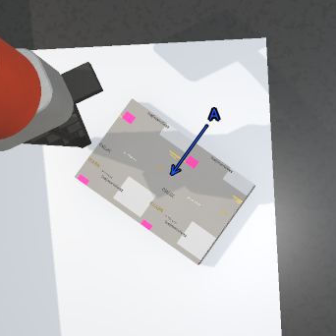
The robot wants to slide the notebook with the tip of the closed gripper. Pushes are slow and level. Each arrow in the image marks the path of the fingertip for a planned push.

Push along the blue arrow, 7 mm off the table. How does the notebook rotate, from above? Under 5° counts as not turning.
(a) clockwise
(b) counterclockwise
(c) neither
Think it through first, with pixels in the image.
The push goes from [206, 125] to [171, 174].
In the image, it goes mostly down.
The center of mass is at [165, 181].
The push's line passes through the center of mass.
Pushing down, through the center of mass, slides it with almost no turn.
Answer: c
